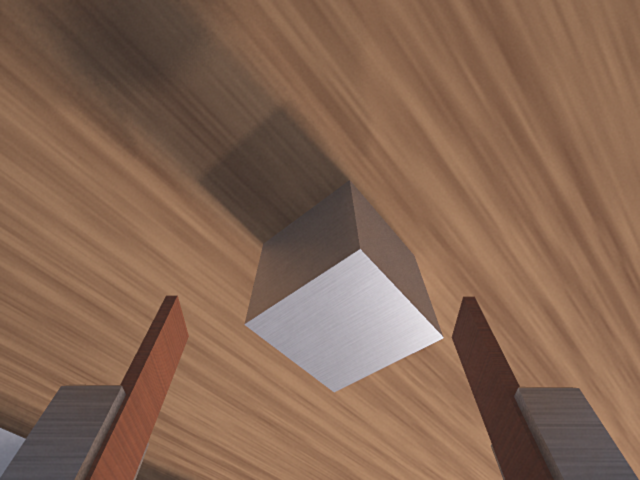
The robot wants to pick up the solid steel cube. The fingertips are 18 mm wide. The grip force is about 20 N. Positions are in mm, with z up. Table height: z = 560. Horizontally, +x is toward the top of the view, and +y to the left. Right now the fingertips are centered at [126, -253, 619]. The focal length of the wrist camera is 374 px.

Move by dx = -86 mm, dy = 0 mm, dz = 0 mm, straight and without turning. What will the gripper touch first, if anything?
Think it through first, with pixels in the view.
Path of the gripper's tip: [320, 316] to [319, 456]
Height above the table: 59 mm to 59 mm
Nothing is in the way.
Answer: Nothing

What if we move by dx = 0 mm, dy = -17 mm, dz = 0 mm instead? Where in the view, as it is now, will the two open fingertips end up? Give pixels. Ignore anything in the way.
[238, 315] and [511, 316]

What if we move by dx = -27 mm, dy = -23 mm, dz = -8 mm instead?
[267, 354] and [498, 355]

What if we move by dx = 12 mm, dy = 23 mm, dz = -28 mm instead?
[138, 235] and [376, 236]

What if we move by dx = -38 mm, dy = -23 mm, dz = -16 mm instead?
[270, 356] and [481, 357]
